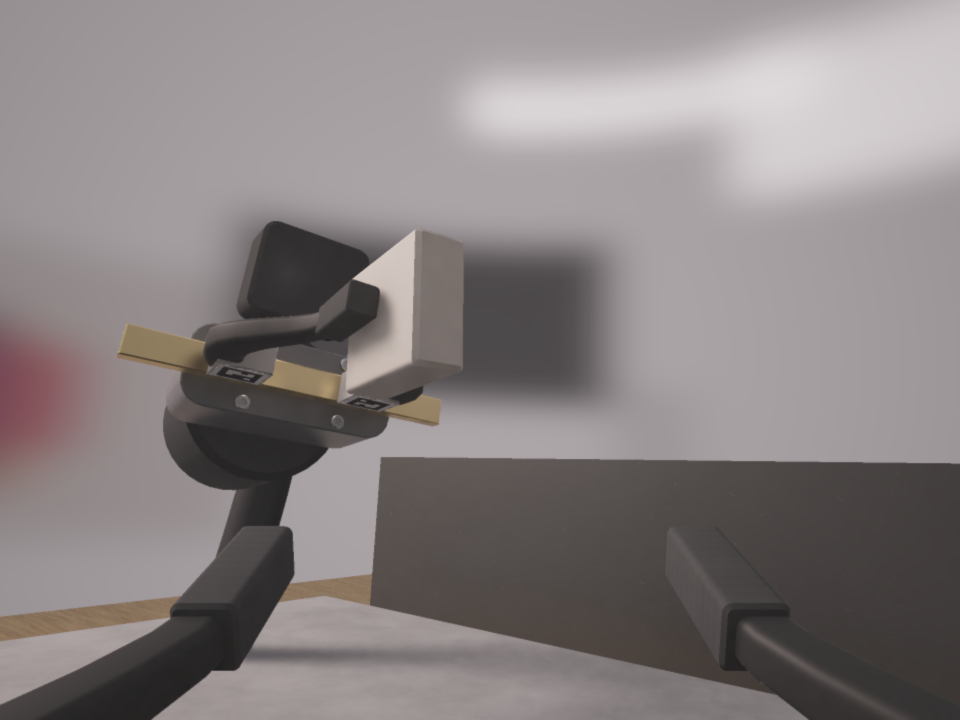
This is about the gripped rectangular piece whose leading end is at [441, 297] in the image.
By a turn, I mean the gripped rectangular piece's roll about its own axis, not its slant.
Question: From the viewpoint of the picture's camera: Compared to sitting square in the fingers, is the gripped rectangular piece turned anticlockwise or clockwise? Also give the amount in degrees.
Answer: Anticlockwise, 6 deg
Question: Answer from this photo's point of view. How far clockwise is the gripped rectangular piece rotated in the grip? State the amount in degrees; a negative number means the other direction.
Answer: -6
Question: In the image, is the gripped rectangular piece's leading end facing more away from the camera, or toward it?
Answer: Toward
